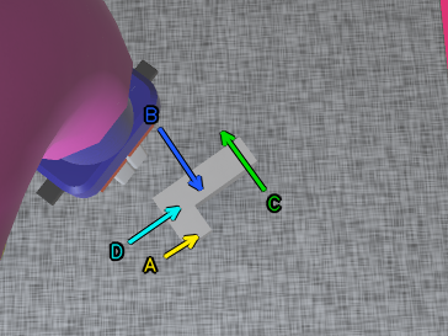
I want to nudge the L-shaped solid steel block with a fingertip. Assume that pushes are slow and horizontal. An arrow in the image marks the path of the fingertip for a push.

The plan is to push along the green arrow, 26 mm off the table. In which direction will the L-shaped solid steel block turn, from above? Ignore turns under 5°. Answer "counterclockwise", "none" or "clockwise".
counterclockwise
